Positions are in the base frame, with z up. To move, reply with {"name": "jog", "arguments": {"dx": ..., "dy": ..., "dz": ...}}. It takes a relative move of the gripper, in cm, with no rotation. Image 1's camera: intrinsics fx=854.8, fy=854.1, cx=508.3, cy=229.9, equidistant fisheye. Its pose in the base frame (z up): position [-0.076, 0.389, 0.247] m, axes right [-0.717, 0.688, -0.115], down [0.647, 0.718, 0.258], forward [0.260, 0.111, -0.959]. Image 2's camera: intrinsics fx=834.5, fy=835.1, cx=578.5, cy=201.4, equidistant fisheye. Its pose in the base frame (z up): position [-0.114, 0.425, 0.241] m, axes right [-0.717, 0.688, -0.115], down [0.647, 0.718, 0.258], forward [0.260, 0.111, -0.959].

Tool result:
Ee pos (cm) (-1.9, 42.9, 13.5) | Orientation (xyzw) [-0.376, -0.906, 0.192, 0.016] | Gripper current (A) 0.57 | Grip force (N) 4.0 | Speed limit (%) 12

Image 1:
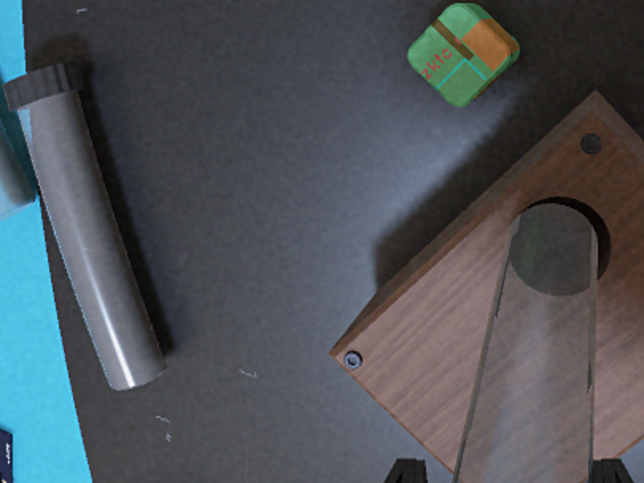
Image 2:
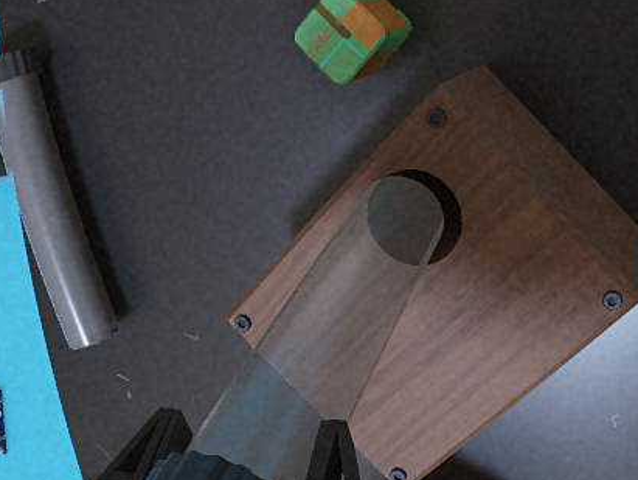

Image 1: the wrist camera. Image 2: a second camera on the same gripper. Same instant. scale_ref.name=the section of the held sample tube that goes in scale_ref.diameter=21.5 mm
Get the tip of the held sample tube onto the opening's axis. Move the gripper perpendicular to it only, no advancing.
{"name": "jog", "arguments": {"dx": 0.0, "dy": 0.3, "dz": 0.0}}
